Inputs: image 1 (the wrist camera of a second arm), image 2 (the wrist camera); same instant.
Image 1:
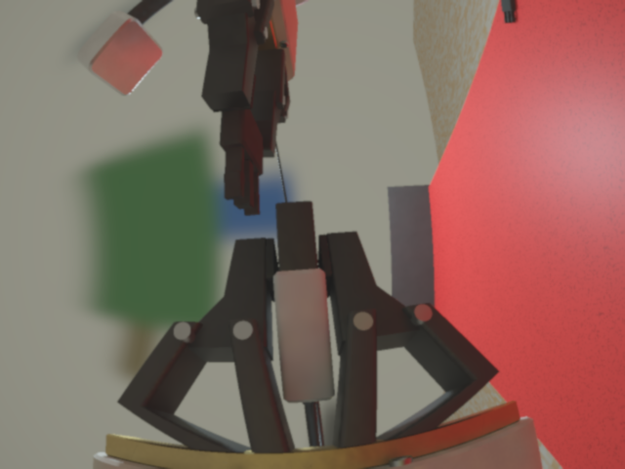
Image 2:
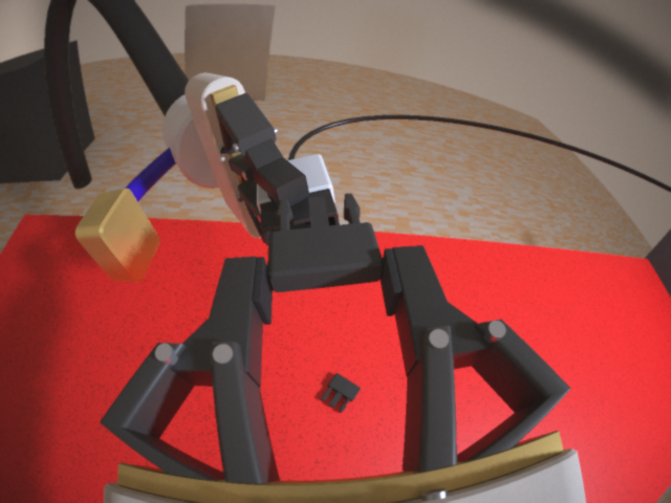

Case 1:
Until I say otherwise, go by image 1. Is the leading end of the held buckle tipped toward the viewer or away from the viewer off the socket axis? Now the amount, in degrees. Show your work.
Leading end at [244, 207]
30 mm back along its center line: [244, 132]
If it were straight, that would be at [244, 136]
The difference has a component of 3.3 px toward the viewer
At about 1.43 px/mm, that's 3.3 / 1.43 = 2.3 mm
Its back end leans asin(2.3 / 30) = 4° that way, so its leading end points away from the viewer
So: away, 4°
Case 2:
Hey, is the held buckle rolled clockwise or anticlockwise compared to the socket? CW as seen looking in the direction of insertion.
clockwise
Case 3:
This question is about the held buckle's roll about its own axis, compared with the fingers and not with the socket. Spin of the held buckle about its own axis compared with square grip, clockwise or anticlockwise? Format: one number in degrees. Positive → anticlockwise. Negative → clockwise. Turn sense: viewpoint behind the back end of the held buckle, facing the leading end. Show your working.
Across its leading end, its midline runs from [235, 208] to [252, 206]
Square in the fingers, that would run from [236, 208] to [252, 206]
So it's rolled about 0°
So: 0
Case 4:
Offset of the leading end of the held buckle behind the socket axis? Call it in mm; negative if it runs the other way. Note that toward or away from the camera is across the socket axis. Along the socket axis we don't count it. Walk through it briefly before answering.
Image 1: leading end at [244, 207], socket at [295, 219]
Image 2: leading end at [316, 203], socket at [301, 229]
Let g be the gap along the axis, d the offset away from image 1's camera, and s the offset to the right in image 1
s ≈ -16.9 mm
In image 1 it looks 5.6 mm out along the axis: 0.95 g - 0.3 d - 0.03 s = 5.6
In image 2 it looks 7.1 mm across the axis (right is positive): 0.99 d + 0.15 s = 7.1
Solving: g = 8.4 mm, d = 9.7 mm
So: 9.7
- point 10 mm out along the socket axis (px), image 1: [293, 190]
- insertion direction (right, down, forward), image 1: [0.08, 0.97, -0.24]
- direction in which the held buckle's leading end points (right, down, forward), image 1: [0.07, 0.98, -0.17]
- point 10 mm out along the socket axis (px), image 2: [304, 246]
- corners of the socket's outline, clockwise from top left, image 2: [265, 231], [334, 215], [336, 227], [269, 243]
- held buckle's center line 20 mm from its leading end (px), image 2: [321, 241]
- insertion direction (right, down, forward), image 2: [-0.20, -0.69, 0.70]
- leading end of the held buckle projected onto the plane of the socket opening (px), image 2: [313, 190]
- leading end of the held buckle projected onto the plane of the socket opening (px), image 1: [244, 230]
